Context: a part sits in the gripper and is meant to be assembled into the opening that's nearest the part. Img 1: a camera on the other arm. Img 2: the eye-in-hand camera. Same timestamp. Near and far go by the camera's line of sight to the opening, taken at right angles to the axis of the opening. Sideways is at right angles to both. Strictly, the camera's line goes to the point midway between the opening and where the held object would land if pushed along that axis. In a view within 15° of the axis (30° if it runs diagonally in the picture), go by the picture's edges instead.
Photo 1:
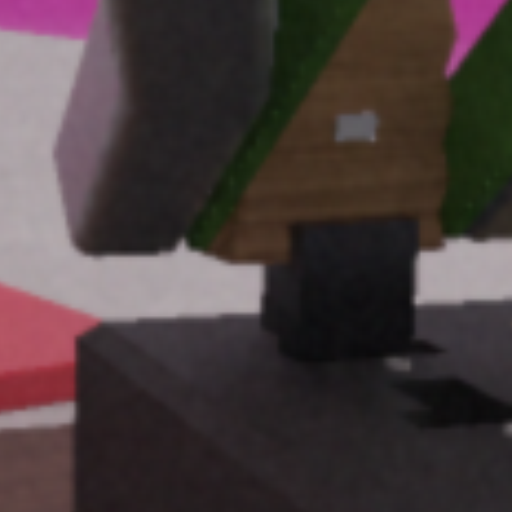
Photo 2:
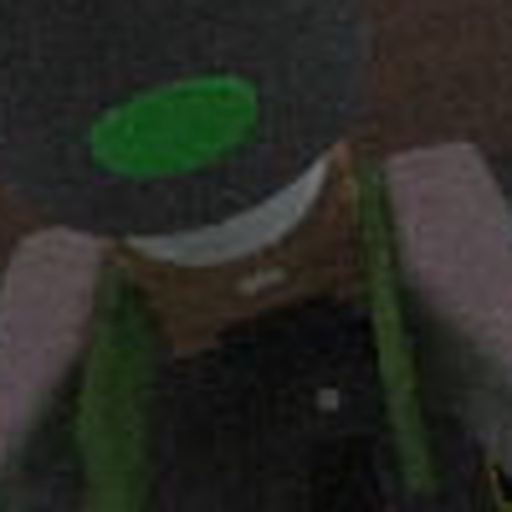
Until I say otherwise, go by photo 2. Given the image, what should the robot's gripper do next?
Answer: Roll the part 7.9 deg clockwise, as seen from its rear end. Shift the part 2.8 mm right. Then guide it straight in.
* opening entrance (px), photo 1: [348, 339]
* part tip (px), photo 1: [319, 341]
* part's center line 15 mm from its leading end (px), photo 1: [328, 150]
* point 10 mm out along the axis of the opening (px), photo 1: [355, 214]
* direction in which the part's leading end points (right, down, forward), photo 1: [-0.05, 0.98, 0.20]
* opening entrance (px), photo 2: [313, 310]
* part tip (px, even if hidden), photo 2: [283, 321]
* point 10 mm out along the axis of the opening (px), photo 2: [295, 267]
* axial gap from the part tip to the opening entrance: 0.2 mm
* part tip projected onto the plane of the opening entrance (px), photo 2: [284, 322]
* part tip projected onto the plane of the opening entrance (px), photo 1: [319, 343]
